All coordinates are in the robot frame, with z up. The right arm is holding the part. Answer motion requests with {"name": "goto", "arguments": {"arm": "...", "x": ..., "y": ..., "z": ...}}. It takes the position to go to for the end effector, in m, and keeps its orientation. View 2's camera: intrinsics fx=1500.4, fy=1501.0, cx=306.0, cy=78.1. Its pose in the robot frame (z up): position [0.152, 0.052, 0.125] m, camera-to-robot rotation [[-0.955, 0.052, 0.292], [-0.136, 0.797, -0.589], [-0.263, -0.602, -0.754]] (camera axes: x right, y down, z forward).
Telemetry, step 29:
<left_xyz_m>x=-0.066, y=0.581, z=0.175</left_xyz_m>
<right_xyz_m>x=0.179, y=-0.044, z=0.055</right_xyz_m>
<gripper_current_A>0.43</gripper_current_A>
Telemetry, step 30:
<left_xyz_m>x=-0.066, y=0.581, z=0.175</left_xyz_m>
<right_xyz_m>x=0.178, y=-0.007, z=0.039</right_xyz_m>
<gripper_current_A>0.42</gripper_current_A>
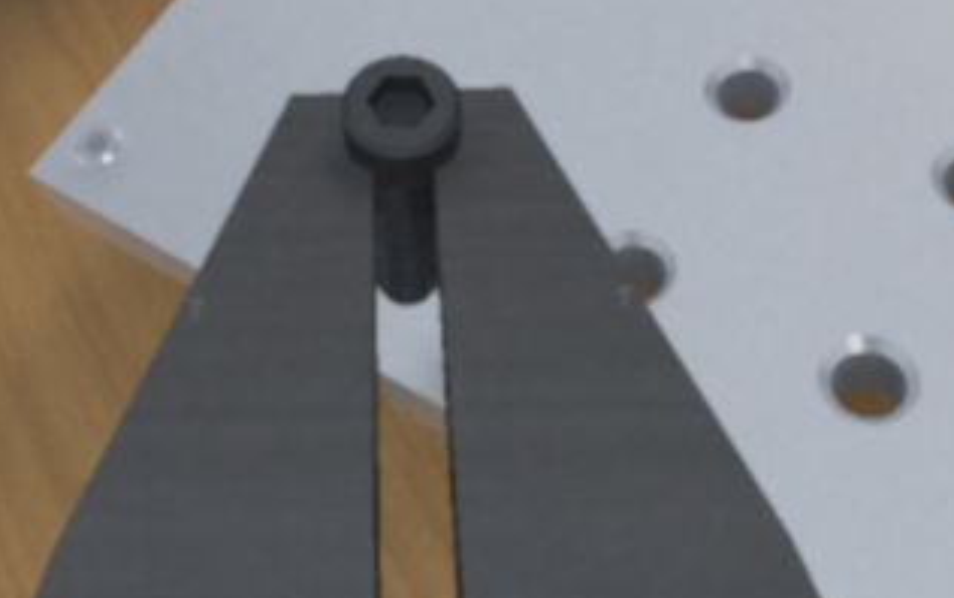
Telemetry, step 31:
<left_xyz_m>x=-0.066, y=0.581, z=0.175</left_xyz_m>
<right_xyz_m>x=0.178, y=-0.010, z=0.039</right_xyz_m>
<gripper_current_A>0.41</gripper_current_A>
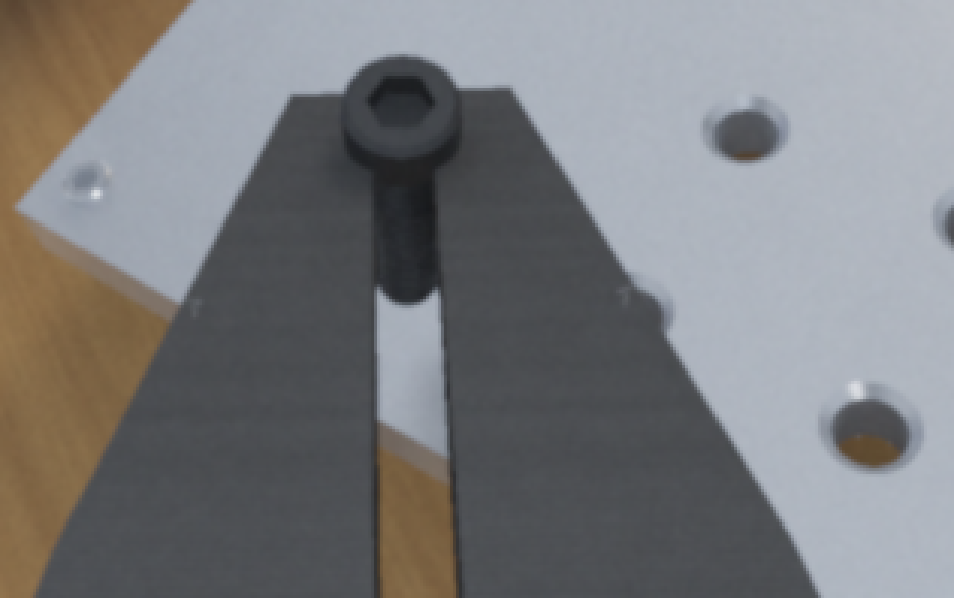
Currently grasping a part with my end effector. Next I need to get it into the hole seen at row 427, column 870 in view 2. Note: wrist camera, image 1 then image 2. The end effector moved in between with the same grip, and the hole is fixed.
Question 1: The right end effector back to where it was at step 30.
{"name": "goto", "arguments": {"arm": "right", "x": 0.178, "y": -0.007, "z": 0.039}}
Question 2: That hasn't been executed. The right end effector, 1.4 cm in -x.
{"name": "goto", "arguments": {"arm": "right", "x": 0.164, "y": -0.010, "z": 0.039}}
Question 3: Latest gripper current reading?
0.41 A
